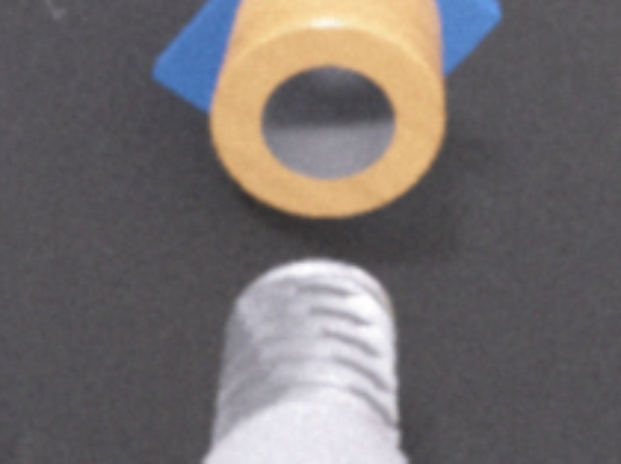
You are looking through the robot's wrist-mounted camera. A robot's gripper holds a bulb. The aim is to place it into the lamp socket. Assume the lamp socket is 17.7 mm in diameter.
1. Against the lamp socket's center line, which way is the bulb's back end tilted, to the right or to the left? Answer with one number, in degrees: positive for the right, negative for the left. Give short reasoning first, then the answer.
Leading end at [312, 321]
10 mm back along its center line: [307, 408]
If it were straight, that would be at [303, 406]
The difference has a component of 4.1 px to the right
At about 10.83 px/mm, that's 4.1 / 10.83 = 0.4 mm
Its back end leans asin(0.4 / 10) = 2° that way, so its leading end points to the left
Final answer: 2

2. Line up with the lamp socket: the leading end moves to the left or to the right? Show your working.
Leading end at [312, 321], lamp socket at [328, 123]
Gap along the axis ≈ 33.5 mm
Pushed straight in, it lands at [334, 116]
Its miss has a component of 5.6 px to the right
Scale that way ≈ 7.77 px/mm
Offset = 5.6 / 7.77 = 0.7 mm
Final answer: Left
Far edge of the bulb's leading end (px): [306, 378]
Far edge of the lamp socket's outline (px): [322, 179]
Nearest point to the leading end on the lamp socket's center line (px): [304, 330]
